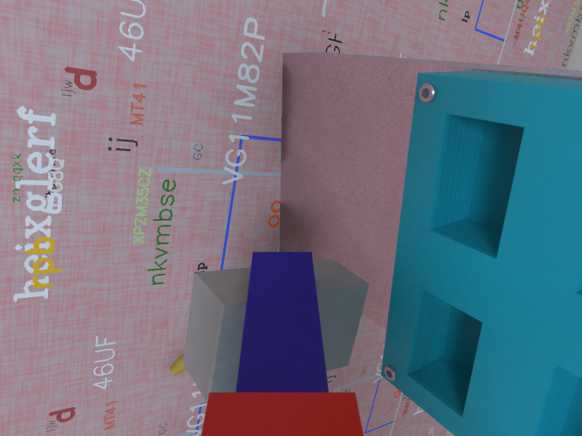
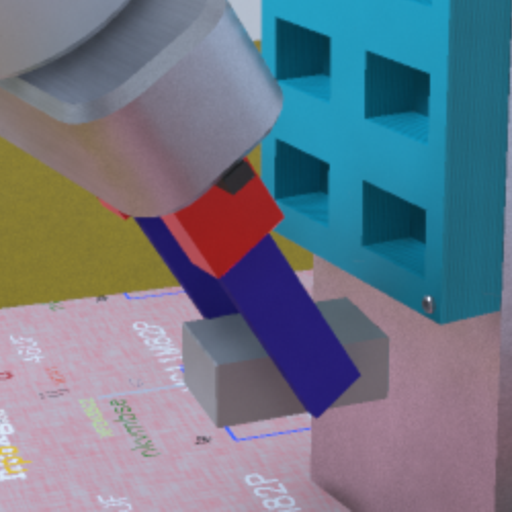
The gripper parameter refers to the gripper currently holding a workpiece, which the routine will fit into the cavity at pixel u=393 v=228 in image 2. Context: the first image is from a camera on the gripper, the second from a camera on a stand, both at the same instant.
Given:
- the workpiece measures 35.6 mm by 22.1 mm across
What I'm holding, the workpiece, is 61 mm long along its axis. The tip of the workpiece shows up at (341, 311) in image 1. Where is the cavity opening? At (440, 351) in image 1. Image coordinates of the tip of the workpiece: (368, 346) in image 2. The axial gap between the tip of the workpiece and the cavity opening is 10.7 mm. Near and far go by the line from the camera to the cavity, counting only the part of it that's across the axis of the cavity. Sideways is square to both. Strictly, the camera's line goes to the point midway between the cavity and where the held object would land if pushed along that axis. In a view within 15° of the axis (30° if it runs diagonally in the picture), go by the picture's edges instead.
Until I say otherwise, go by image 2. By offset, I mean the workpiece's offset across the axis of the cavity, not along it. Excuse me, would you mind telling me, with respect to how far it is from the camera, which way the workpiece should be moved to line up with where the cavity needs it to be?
Nearer the camera

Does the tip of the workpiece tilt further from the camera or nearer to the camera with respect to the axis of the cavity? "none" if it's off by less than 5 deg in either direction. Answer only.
nearer

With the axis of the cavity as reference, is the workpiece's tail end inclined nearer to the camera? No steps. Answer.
no

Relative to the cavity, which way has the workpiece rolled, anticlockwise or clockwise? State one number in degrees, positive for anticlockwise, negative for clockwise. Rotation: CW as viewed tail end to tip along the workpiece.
-1

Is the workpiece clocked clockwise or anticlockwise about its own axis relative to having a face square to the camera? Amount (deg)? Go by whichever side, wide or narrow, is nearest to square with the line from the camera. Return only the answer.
clockwise, 27 deg

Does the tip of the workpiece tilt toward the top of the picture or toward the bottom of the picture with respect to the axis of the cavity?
down

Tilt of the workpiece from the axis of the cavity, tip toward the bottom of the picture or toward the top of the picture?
down
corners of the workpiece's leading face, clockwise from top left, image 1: (334, 261), (369, 284), (348, 362), (317, 333)
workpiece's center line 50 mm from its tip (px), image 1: (229, 331)
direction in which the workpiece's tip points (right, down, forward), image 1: [0.83, -0.02, 0.56]
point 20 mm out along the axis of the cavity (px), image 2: (343, 238)
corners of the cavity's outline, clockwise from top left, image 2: (363, 179), (426, 210), (424, 280), (361, 246)
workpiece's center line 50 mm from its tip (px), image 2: (229, 369)
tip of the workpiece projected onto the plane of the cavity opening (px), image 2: (394, 340)
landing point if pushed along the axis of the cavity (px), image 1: (361, 303)

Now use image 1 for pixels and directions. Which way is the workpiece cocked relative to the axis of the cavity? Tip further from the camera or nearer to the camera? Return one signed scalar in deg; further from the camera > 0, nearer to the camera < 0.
+7

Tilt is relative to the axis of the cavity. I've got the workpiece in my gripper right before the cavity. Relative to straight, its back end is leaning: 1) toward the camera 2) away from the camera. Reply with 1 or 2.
1
